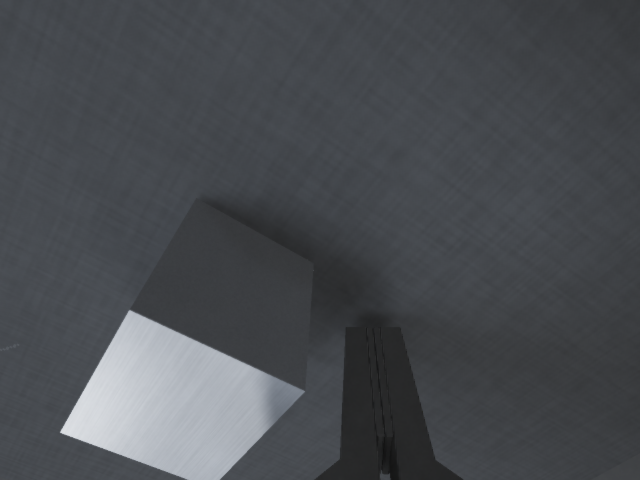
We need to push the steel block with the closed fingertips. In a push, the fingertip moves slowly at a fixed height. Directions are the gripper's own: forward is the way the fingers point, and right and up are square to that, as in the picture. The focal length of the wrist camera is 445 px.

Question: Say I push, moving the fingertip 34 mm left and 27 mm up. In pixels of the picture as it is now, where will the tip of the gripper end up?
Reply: [234, 263]

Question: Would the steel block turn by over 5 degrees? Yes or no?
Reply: Yes
